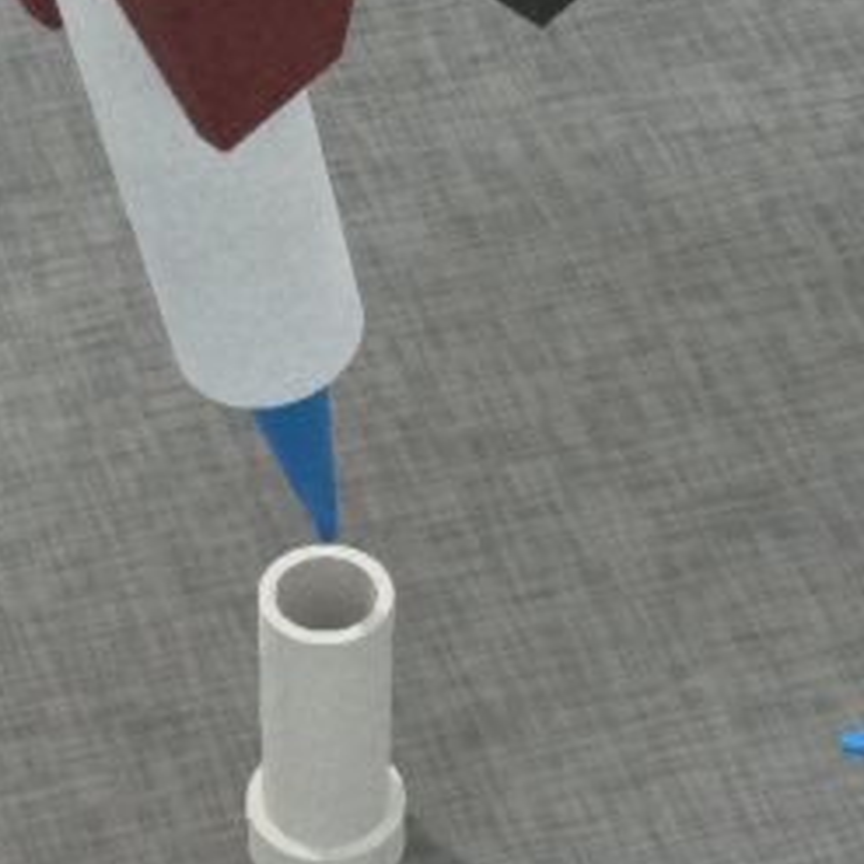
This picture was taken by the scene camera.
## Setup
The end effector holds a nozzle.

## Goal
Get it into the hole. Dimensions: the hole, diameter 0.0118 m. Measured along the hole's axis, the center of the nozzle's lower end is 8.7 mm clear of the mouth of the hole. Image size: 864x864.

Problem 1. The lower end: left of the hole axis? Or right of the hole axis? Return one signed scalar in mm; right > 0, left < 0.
0.4
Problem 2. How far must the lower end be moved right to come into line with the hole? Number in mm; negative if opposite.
-0.4
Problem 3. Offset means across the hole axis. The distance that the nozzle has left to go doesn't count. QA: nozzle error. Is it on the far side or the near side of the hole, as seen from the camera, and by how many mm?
Far side, 0.8 mm
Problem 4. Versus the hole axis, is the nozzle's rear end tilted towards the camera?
yes
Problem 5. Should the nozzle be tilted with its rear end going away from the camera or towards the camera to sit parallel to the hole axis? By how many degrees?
away, 9°
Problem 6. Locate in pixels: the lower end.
(328, 534)
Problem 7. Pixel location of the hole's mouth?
(325, 594)
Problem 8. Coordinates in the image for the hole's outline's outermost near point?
(325, 632)
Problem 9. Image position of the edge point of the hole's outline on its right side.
(377, 593)
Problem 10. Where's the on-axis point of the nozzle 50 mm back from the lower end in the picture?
(242, 242)
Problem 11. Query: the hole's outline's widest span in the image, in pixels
103 px
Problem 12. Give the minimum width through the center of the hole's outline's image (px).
75 px
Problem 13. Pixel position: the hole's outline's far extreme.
(325, 556)
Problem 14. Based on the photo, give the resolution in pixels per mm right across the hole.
8.8
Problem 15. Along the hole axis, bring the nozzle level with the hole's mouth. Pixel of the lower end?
(329, 588)
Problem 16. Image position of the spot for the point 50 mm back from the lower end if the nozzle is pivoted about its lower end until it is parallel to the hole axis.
(328, 182)
